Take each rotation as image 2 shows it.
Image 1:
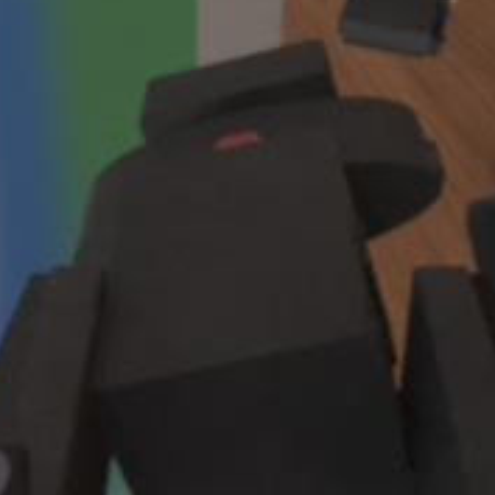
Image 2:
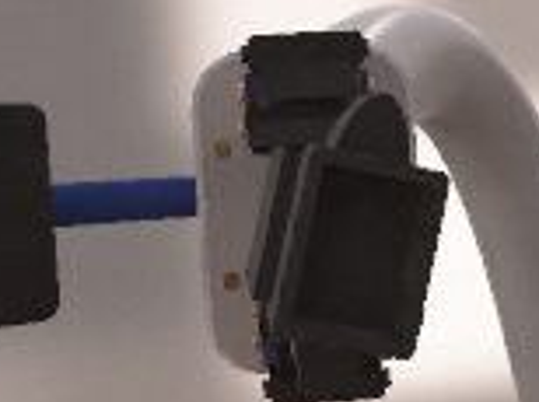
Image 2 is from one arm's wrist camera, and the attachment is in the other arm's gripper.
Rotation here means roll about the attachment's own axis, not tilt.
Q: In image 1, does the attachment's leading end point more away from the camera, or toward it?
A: Away
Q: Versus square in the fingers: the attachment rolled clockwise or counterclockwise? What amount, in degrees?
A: 16° clockwise
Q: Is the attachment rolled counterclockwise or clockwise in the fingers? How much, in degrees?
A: 16° clockwise
